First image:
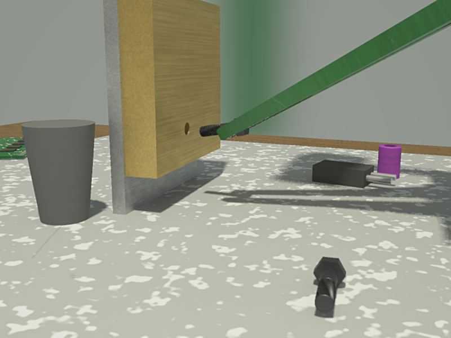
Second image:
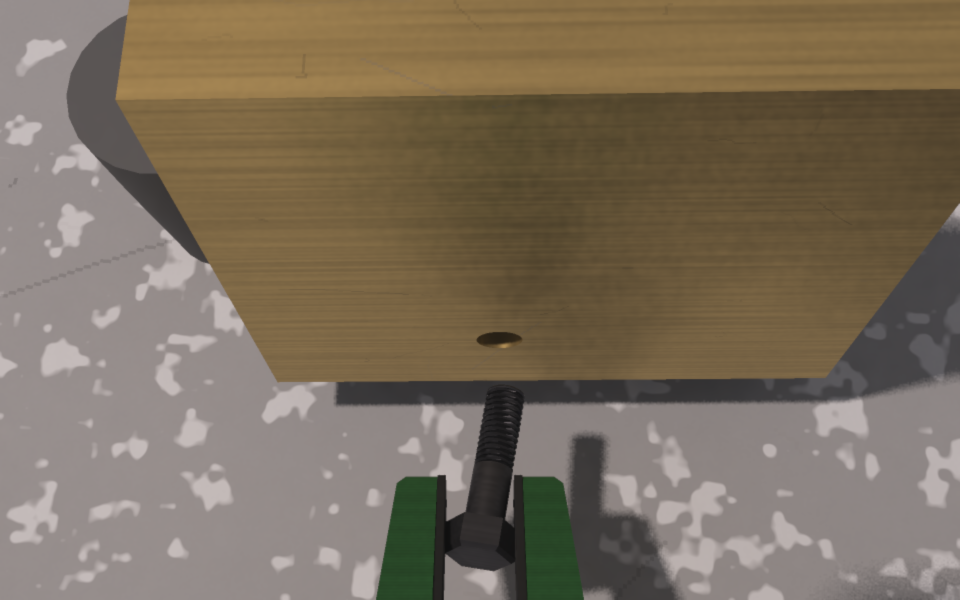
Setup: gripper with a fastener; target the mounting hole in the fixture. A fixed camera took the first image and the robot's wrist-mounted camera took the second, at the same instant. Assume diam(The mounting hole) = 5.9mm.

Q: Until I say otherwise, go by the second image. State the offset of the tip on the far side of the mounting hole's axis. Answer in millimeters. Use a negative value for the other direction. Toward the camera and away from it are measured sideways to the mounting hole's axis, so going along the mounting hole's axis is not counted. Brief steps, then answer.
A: The second image: tip at (506, 393), mounting hole at (499, 340)
The first image: tip at (201, 131), mounting hole at (187, 128)
Let g be the gap along the axis, d the offset away from the second image's camera, and s the offset to the right in the second image
s ≈ 0.8 mm
In the second image it looks 6.8 mm out along the axis: 0.94 g + 0.35 d = 6.8
In the first image it looks 0.9 mm across the axis (down is positive): 0.99 d - 0.14 s = 0.9
Solving: g = 6.9 mm, d = 1.0 mm
Answer: 1.0
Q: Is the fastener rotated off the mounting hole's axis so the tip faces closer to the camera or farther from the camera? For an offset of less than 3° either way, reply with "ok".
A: Farther
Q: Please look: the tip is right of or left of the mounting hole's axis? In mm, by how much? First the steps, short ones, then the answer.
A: Tip at (506, 393), mounting hole at (499, 340)
Gap along the axis ≈ 6.9 mm
Pushed straight in, it lands at (505, 342)
Its miss has a component of 6.2 px right
Scale that way ≈ 7.76 px/mm
Offset = 6.2 / 7.76 = 0.8 mm
Answer: 0.8 mm right
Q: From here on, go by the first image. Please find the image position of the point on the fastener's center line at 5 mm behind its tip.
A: (211, 130)
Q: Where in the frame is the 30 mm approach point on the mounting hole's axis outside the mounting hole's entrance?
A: (251, 131)
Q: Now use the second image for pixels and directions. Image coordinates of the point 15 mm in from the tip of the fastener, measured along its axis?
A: (487, 502)
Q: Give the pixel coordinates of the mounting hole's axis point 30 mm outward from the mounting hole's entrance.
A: (501, 577)
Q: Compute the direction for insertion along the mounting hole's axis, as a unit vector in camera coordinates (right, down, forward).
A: [0.00, -0.92, 0.39]
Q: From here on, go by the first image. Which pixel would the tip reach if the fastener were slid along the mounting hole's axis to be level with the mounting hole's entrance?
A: (187, 131)
